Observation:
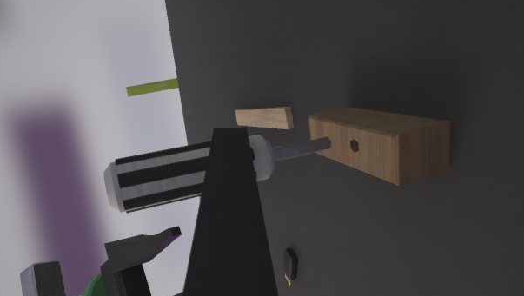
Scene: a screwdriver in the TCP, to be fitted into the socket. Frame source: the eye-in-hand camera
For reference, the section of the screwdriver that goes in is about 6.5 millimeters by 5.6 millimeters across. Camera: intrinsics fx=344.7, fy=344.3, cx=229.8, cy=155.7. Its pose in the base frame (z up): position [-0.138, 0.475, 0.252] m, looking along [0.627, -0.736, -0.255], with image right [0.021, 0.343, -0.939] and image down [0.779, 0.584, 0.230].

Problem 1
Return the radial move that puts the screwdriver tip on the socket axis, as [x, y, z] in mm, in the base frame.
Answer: [6.2, -0.2, 0.0]
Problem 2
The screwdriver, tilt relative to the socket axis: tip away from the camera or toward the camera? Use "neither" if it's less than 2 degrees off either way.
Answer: neither
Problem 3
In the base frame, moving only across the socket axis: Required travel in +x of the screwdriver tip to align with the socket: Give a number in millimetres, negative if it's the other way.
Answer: 6
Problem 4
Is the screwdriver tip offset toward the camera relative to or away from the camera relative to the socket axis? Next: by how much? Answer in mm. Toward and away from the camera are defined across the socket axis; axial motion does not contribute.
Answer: toward, 4 mm
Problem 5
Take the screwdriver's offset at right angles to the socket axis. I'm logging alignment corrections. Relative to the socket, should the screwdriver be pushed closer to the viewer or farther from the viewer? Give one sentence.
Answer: It should be pushed farther from the viewer.
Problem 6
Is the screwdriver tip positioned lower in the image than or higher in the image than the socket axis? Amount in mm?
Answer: higher, 4 mm
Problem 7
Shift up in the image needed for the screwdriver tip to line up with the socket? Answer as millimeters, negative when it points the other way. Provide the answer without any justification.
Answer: -4
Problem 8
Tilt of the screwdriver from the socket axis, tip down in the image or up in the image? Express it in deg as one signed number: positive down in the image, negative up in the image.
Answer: 2
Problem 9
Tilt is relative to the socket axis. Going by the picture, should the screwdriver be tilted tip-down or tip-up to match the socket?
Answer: tip-up
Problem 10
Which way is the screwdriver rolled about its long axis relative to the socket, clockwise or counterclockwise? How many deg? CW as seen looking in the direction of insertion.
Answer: Hard to tell from this view: probably between 27 degrees clockwise and 2 degrees counterclockwise. I'd look again from closer, or from another side.
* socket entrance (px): (354, 145)
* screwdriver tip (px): (328, 142)
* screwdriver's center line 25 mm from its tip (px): (279, 153)
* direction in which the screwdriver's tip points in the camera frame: [0.94, -0.19, 0.27]
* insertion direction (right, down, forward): [0.94, -0.23, 0.26]
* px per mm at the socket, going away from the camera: 1.2
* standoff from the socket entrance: 16 mm
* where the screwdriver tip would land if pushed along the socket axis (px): (357, 135)
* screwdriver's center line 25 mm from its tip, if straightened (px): (279, 155)
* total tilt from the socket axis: 2 degrees
